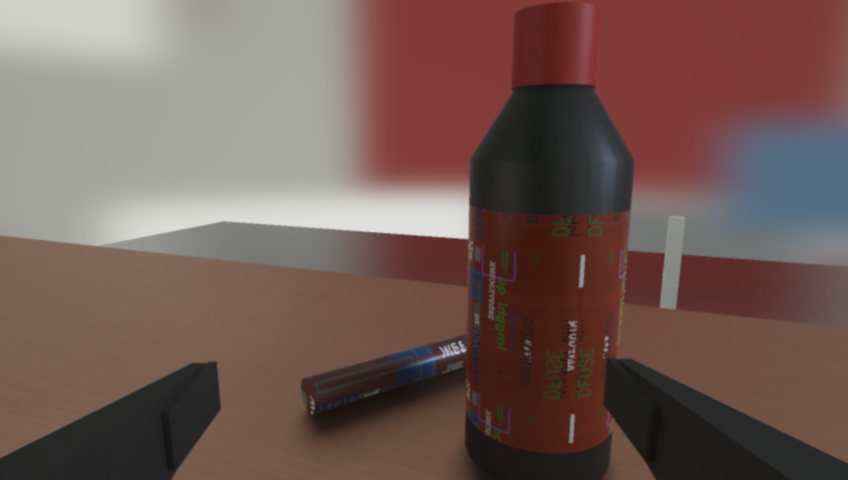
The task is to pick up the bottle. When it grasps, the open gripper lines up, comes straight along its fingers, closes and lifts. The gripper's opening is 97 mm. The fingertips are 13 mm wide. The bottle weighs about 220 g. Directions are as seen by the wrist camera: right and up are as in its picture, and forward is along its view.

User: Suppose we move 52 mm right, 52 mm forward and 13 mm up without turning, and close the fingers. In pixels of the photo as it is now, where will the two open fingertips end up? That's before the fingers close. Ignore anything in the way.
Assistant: (425, 304) and (694, 302)

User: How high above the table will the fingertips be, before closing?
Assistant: 60 mm

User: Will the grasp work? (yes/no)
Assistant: yes

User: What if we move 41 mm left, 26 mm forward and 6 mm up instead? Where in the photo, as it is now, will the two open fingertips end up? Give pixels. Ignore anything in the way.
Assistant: (119, 338) and (438, 335)

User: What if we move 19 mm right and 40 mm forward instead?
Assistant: (328, 349) and (617, 346)
